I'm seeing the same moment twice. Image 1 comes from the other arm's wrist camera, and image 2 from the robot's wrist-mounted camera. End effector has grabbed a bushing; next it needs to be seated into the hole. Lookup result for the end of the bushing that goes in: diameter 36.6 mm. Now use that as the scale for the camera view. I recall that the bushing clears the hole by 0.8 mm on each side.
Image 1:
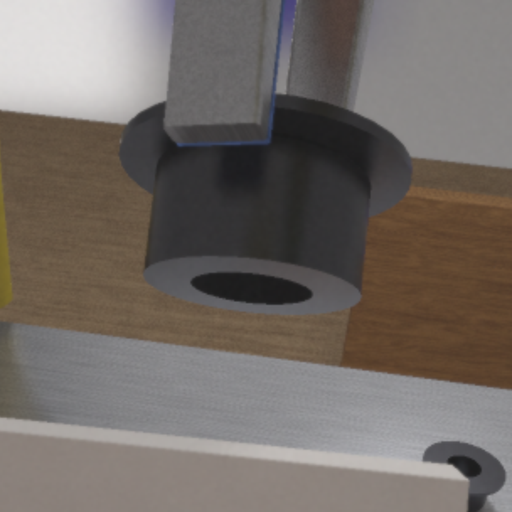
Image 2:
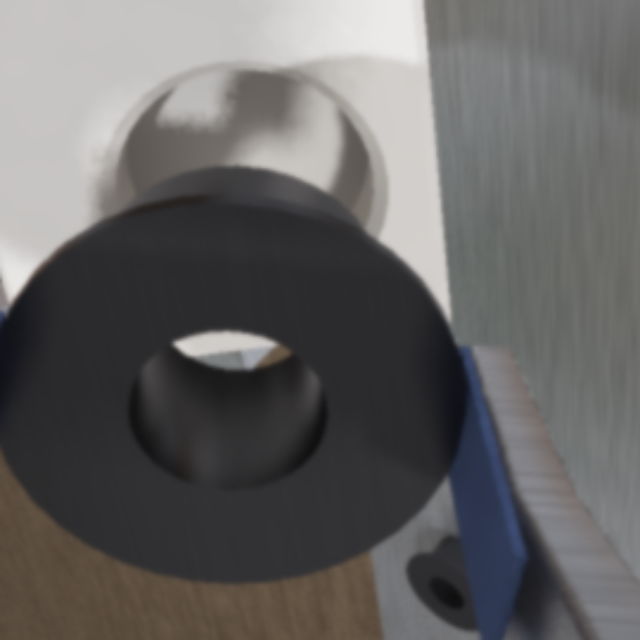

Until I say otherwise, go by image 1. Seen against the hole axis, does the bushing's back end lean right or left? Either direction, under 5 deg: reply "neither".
neither
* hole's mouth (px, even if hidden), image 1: [233, 449]
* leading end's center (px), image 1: [251, 289]
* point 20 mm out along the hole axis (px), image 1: [246, 330]
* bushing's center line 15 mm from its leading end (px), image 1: [260, 203]
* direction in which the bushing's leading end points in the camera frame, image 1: [-0.11, 0.99, -0.10]
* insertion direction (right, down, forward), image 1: [-0.11, 0.99, -0.10]
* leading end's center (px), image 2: [237, 300]
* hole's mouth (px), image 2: [244, 198]
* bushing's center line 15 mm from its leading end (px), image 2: [231, 375]
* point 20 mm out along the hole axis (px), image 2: [239, 269]
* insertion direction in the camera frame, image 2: [0.00, -0.47, 0.88]
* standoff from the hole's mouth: 27.0 mm
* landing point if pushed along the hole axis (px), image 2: [245, 199]
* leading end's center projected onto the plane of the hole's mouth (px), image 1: [234, 449]

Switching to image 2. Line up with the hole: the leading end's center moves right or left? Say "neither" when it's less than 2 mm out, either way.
neither
